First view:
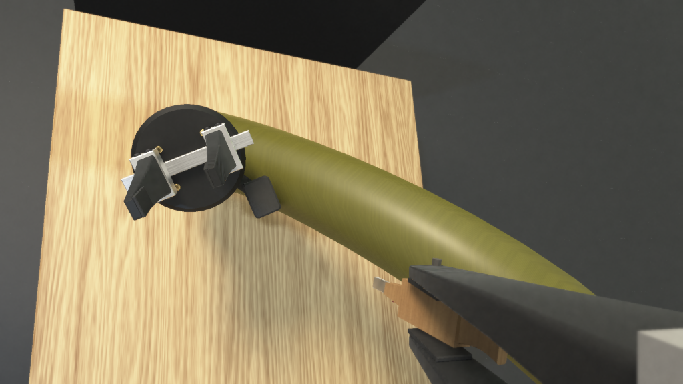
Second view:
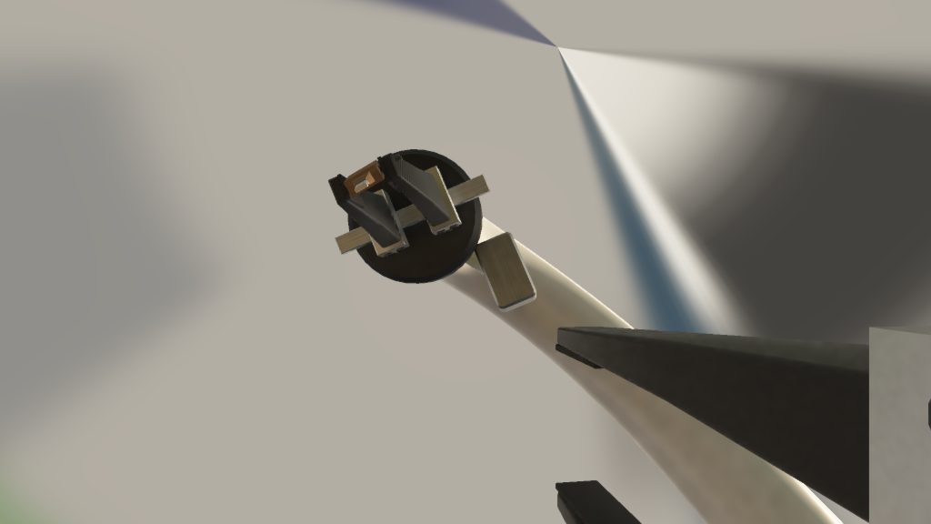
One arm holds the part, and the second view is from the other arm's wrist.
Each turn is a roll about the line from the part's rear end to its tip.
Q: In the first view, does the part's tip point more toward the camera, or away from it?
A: away
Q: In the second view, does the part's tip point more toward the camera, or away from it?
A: toward
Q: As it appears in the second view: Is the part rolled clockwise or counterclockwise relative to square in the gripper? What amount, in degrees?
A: counterclockwise, 7°
